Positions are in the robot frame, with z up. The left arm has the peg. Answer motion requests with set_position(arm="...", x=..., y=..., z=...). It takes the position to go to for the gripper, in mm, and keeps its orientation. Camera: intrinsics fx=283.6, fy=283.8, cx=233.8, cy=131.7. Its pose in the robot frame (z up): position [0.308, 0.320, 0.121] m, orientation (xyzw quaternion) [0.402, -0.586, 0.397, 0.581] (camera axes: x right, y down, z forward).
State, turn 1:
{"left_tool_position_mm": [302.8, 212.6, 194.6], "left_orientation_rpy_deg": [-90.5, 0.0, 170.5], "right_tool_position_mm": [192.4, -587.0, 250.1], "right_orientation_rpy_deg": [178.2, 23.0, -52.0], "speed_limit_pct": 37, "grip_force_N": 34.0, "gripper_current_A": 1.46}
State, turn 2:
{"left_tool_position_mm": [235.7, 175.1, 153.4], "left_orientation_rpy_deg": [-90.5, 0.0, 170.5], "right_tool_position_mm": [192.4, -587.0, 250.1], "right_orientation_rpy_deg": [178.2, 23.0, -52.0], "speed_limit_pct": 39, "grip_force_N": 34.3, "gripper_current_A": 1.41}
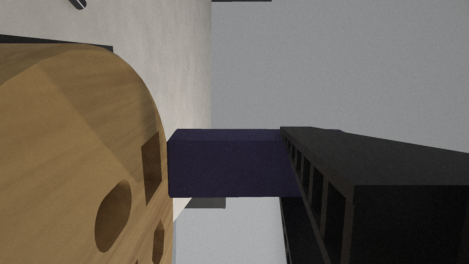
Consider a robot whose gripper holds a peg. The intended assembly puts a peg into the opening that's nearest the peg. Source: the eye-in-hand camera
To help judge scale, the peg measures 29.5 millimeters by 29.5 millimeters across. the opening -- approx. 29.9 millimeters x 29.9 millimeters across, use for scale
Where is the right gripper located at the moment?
[192.4, -587.0, 250.1]

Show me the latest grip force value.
34.3 N
